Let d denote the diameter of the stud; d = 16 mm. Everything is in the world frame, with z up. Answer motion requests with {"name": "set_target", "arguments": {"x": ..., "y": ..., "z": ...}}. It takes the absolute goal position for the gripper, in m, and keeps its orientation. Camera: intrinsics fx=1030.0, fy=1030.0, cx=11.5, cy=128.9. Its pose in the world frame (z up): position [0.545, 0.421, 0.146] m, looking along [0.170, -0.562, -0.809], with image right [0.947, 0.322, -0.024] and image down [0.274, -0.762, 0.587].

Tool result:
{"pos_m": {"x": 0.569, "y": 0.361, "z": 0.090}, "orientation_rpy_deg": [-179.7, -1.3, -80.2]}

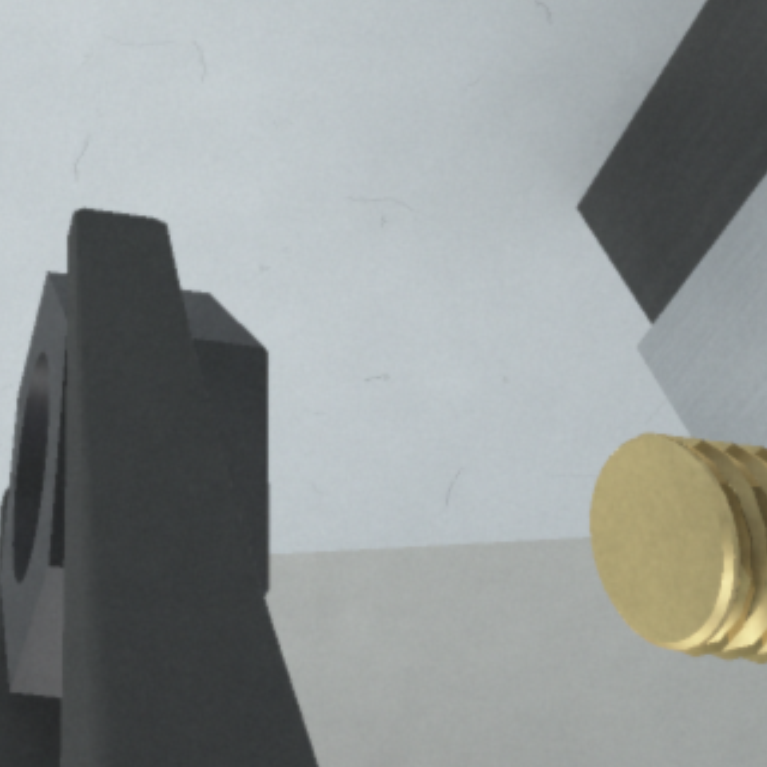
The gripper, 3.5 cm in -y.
{"name": "set_target", "arguments": {"x": 0.569, "y": 0.326, "z": 0.090}}
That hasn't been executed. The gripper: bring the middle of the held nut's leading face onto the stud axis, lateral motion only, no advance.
{"name": "set_target", "arguments": {"x": 0.569, "y": 0.361, "z": 0.090}}
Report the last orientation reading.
[-179.7, -1.3, -80.2]
